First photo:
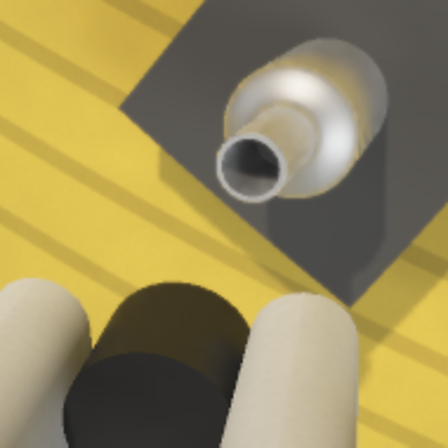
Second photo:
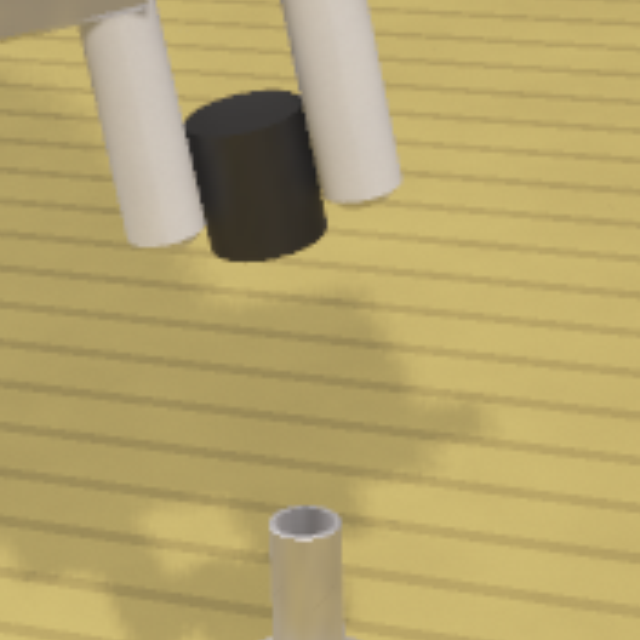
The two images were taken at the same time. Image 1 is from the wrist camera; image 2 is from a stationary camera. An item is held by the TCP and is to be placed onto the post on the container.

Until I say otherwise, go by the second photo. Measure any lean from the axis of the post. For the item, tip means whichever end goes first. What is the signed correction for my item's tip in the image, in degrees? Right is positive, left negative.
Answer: -9°
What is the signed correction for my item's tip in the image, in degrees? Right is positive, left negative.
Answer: -9°
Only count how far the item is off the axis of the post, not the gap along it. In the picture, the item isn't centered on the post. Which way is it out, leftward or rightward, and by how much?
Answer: Leftward, 3.4 mm
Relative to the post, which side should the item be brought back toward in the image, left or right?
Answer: Right
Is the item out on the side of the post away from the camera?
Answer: Yes
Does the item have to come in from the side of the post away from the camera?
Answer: Yes
